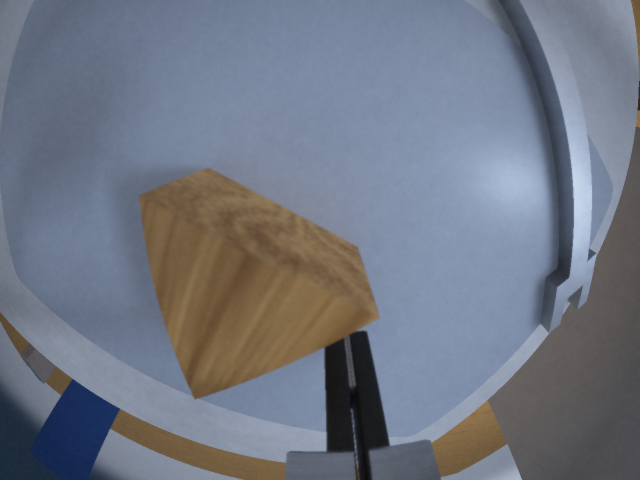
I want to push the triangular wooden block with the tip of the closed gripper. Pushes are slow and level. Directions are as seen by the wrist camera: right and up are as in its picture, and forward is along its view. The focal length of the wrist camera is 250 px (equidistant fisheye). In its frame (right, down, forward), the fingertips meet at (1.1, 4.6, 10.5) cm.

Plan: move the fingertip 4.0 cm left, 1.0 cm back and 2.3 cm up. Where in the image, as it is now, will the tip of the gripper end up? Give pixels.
(247, 298)

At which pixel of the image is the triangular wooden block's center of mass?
(242, 289)

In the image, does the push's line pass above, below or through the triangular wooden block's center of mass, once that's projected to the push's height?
Below it

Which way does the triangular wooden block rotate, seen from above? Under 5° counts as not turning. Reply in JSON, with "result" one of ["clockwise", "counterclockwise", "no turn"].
{"result": "clockwise"}

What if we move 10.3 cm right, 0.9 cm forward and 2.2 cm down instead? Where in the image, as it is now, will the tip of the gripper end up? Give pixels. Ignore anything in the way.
(504, 350)

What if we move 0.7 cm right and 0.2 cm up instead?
(361, 338)
